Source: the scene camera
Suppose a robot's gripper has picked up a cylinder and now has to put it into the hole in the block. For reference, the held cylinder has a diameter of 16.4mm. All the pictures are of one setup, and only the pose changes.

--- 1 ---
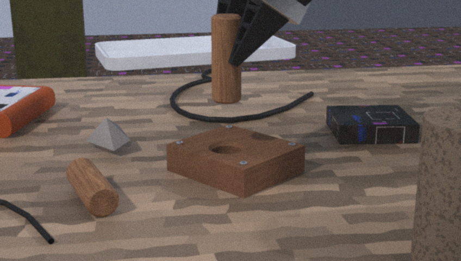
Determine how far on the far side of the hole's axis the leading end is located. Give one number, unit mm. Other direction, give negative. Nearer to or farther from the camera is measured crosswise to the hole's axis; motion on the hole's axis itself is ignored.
0

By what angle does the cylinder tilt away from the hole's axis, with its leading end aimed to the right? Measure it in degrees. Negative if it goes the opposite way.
0

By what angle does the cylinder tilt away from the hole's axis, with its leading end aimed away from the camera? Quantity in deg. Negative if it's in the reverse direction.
0
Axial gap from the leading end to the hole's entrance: 28 mm

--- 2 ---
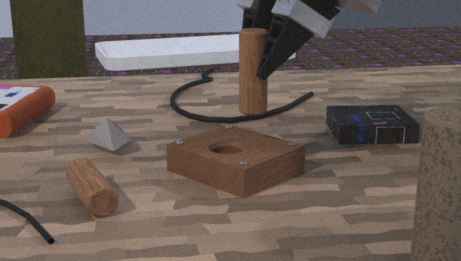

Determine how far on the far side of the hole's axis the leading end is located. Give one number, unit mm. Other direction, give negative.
10

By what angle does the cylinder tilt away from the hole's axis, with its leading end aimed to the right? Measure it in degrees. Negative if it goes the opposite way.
0

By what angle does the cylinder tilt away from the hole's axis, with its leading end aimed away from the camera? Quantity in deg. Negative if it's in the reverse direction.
0
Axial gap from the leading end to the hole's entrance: 18 mm

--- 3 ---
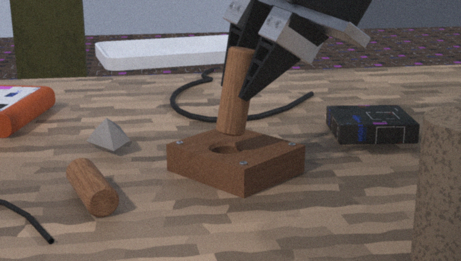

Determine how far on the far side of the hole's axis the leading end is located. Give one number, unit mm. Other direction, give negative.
-5

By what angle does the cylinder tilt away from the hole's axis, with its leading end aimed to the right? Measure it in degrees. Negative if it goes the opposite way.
-9

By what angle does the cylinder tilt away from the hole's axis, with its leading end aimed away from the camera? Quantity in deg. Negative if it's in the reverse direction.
-4
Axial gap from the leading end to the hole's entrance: 10 mm

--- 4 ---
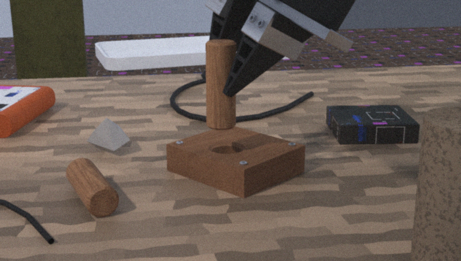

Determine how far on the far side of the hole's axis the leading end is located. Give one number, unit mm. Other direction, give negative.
-7

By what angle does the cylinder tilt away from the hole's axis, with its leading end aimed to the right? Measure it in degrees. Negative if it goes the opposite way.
0

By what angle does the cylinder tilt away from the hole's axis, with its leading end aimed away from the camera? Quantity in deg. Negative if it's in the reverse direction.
-1
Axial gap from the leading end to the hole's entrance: 15 mm

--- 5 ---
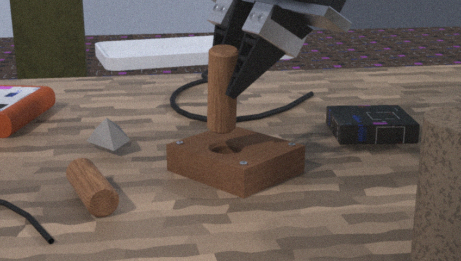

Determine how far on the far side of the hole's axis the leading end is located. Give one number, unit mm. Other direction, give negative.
0

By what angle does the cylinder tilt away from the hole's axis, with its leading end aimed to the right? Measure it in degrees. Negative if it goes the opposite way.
-2

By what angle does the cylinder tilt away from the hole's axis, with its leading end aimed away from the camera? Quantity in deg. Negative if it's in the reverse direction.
10
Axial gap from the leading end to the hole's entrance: 12 mm

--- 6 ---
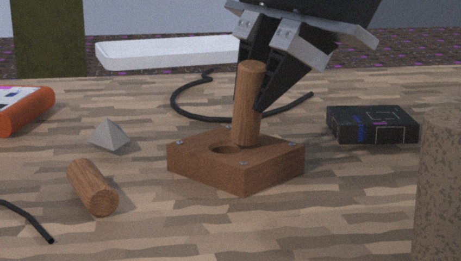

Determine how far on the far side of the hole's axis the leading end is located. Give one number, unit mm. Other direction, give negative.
4

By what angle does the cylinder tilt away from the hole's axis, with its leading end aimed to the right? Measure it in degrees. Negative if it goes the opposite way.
-6

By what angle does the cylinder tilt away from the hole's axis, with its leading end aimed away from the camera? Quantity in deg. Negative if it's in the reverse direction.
10
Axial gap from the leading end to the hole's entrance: 3 mm

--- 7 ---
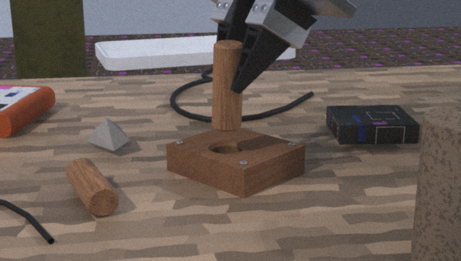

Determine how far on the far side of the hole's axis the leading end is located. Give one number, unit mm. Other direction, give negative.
-8

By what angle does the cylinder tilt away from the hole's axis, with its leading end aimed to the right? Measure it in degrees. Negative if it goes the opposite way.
-2

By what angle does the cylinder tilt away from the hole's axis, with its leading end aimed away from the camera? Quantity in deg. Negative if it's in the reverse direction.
4
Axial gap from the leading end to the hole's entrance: 15 mm
